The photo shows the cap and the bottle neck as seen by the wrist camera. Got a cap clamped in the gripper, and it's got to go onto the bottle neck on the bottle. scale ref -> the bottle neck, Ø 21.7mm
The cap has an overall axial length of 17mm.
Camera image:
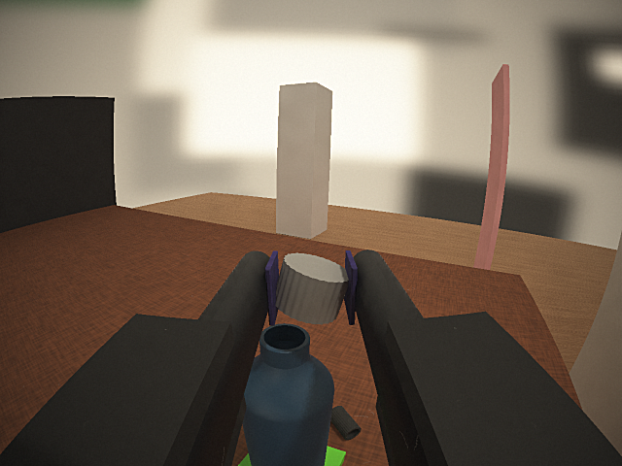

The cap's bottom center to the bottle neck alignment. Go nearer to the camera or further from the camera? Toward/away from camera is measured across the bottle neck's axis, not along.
Further

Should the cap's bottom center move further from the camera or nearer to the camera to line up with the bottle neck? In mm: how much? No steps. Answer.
3 mm further

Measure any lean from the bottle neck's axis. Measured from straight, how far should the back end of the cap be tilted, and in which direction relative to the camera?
2°, toward the camera

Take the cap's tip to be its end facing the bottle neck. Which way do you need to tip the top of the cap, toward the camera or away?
toward

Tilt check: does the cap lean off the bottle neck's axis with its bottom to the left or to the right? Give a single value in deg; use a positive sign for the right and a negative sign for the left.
-14

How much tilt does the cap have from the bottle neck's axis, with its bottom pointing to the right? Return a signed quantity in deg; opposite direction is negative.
-14
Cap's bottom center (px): [305, 306]
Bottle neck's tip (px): [284, 336]
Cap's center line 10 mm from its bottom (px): [312, 283]
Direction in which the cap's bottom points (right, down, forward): [-0.27, 0.94, 0.22]
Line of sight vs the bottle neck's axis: 54°
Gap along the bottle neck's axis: 17 mm
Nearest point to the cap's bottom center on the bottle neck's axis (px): [284, 301]
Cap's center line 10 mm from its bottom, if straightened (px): [306, 283]
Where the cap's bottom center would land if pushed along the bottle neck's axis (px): [304, 341]
